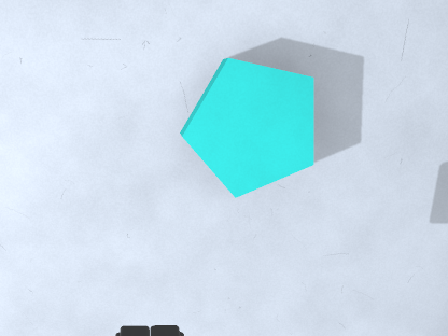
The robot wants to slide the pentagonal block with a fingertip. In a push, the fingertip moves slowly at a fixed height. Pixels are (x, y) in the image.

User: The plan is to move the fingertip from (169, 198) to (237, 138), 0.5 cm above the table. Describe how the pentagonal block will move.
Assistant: It slides along with almost no turn.
